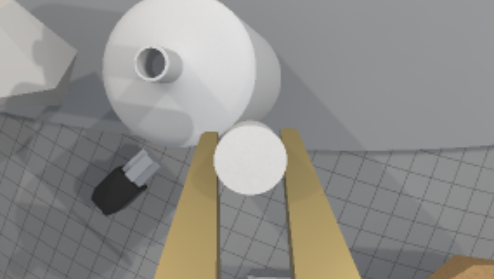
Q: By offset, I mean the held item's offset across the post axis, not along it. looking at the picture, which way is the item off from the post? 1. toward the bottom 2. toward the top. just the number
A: 1

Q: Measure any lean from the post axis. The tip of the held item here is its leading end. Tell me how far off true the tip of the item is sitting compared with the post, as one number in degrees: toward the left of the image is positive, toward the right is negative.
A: 9°

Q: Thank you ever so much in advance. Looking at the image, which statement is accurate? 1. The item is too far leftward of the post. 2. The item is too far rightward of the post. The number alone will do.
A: 2

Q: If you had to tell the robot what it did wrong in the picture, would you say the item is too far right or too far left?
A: I'd say it's too far right.
